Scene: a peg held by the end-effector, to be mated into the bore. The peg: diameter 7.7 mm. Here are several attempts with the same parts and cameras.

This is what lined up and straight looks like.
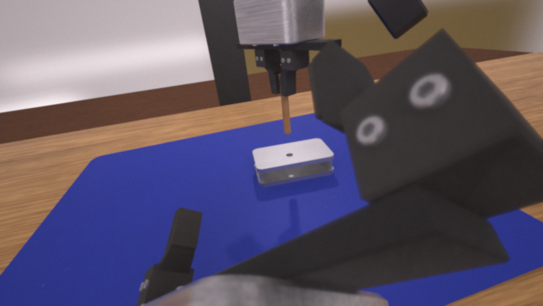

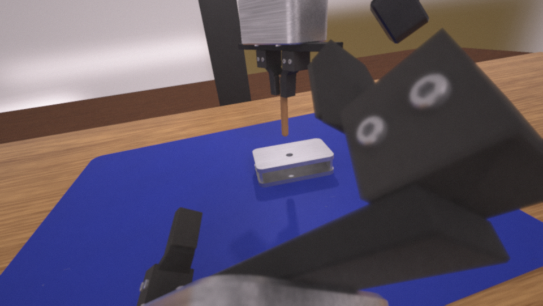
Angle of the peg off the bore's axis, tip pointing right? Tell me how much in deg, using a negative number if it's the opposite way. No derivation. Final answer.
-3
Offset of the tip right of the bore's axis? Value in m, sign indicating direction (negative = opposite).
-0.0031

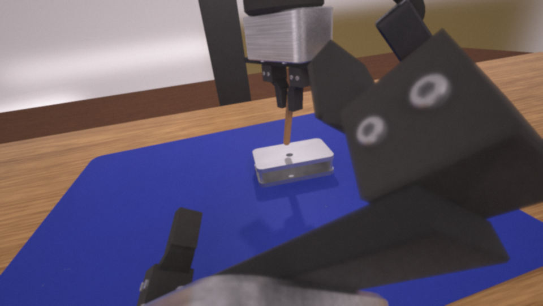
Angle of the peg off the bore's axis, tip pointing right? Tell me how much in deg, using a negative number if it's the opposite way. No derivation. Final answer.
-9
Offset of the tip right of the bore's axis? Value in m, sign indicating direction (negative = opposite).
-0.0026

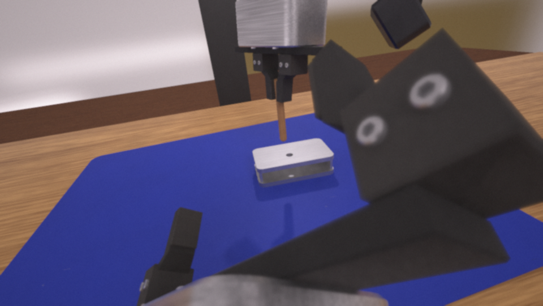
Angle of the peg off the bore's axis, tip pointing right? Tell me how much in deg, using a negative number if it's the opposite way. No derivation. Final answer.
0
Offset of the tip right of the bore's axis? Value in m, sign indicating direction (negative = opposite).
-0.0052

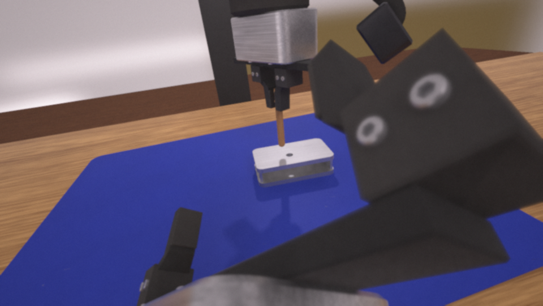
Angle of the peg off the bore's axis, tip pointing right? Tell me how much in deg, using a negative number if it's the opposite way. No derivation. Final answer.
-1
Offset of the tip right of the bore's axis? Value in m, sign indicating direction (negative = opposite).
-0.0079

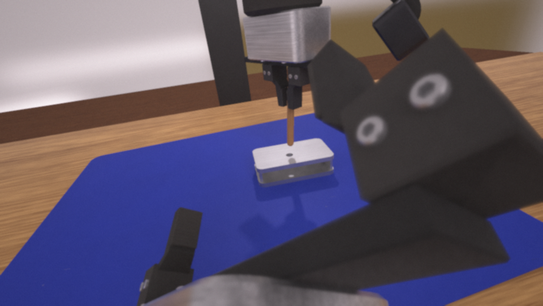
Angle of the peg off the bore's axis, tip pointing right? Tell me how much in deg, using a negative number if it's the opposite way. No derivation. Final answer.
-5
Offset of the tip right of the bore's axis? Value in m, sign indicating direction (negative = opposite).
0.0018

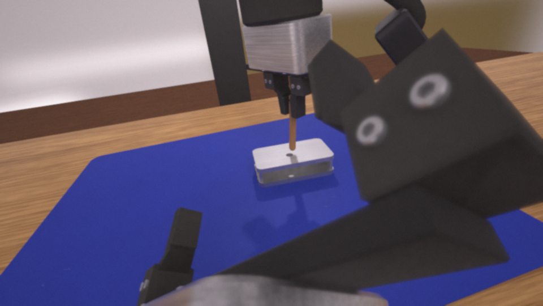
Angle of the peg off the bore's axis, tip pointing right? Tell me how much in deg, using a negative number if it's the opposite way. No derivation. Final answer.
-4
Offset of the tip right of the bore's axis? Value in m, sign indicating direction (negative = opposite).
0.0038
